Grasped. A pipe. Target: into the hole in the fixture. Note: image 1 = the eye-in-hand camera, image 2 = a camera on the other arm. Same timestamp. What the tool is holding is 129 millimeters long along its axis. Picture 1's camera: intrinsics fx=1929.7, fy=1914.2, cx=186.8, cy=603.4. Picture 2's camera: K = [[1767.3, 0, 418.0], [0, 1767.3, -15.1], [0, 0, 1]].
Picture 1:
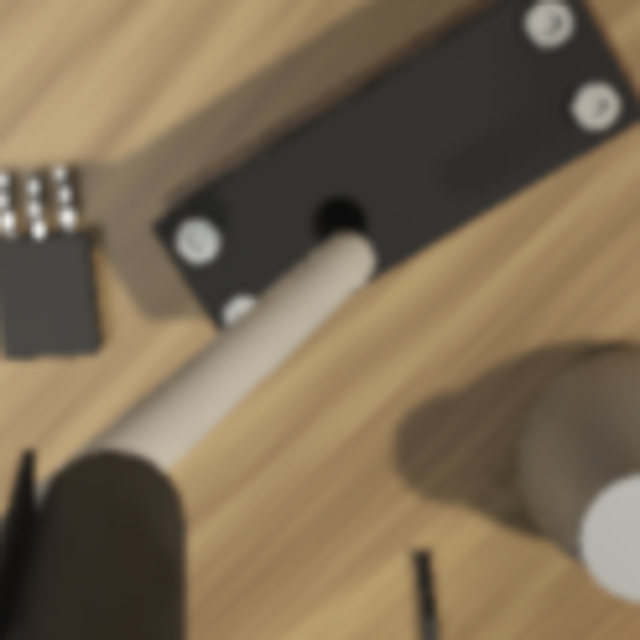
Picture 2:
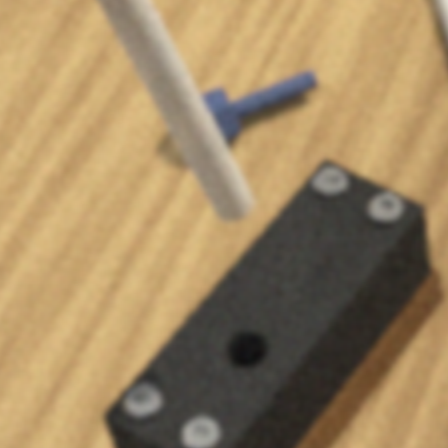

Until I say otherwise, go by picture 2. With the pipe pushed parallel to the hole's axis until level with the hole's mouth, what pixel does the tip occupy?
[262, 335]
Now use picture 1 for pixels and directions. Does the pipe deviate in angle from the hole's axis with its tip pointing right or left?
right
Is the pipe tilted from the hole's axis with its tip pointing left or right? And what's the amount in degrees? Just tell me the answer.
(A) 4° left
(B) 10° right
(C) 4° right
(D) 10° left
B
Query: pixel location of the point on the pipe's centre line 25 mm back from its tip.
[295, 306]
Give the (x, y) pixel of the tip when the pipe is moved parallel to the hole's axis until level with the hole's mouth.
[364, 213]
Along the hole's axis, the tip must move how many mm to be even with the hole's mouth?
38 mm
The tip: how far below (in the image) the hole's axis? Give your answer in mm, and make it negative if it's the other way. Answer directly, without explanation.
-2
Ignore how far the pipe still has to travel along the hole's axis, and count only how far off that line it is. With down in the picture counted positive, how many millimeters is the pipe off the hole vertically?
-2 mm
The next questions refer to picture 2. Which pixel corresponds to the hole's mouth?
[246, 349]
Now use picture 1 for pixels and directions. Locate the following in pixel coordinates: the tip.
[347, 260]
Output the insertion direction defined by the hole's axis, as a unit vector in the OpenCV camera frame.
[0.14, -0.35, 0.93]
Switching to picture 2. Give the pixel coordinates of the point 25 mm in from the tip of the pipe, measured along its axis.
[189, 122]
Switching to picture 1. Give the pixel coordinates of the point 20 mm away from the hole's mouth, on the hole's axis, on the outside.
[329, 247]
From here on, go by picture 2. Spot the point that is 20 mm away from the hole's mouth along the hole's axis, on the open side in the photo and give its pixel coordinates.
[231, 284]
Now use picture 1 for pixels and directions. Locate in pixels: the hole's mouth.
[339, 223]
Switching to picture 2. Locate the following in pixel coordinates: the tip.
[233, 205]
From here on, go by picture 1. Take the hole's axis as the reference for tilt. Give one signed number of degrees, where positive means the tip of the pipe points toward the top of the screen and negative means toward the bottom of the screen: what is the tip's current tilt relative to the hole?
2
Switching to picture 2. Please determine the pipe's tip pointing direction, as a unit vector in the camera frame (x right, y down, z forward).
[0.21, 0.62, 0.76]
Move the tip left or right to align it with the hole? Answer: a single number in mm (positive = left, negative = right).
3
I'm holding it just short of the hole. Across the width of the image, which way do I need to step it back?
To the left.
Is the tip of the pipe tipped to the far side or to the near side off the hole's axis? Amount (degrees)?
4° to the far side
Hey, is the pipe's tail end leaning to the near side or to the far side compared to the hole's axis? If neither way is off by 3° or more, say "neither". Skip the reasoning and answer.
near side
